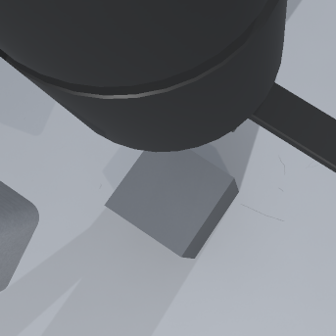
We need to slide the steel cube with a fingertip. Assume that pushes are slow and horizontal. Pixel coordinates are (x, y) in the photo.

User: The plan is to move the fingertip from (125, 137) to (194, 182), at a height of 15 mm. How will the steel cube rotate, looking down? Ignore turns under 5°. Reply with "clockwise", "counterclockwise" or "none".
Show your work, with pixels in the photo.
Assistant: In the photo, it goes mostly right.
The center of mass is at (177, 197).
The push's line passes above the center of mass.
Pushing right, above the center of mass, turns it clockwise.
Answer: clockwise
